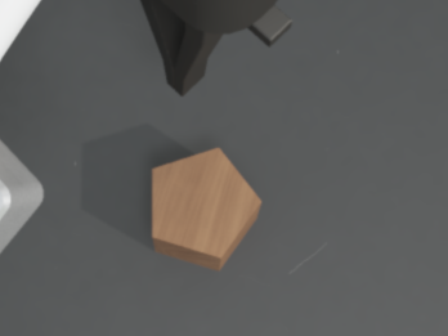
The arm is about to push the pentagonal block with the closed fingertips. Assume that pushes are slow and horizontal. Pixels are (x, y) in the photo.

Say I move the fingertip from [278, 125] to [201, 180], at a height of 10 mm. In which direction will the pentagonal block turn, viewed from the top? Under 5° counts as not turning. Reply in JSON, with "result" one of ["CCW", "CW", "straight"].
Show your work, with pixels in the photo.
In the photo, it goes mostly left.
The center of mass is at [200, 211].
The push's line passes above the center of mass.
Pushing left, above the center of mass, turns it counterclockwise.
Answer: {"result": "CCW"}
